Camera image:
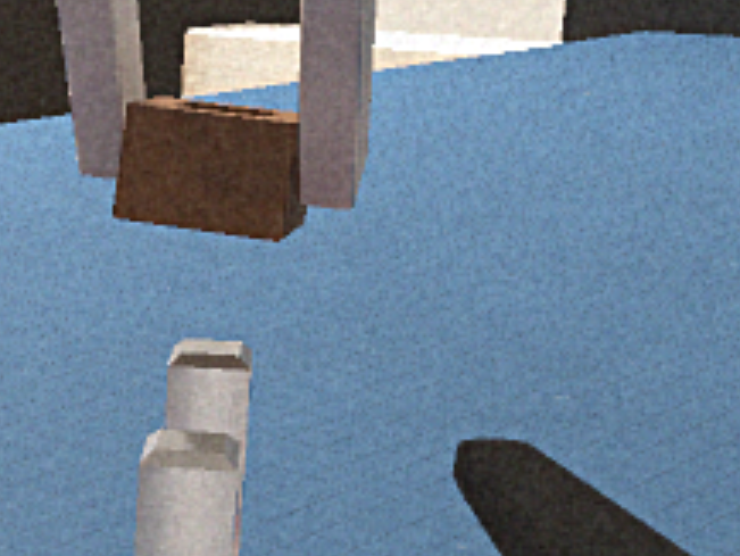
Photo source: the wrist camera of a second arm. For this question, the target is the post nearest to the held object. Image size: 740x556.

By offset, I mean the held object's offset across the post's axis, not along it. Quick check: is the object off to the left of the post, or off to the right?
It's off to the left.

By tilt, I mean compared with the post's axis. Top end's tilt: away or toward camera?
away

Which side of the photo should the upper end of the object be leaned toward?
The left.

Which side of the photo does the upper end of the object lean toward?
The right.

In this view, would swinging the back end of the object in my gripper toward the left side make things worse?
No

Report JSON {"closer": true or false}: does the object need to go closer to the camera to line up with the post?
{"closer": false}

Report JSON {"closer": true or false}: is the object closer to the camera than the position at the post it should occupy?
{"closer": true}

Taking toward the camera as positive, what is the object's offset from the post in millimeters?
5.0 mm
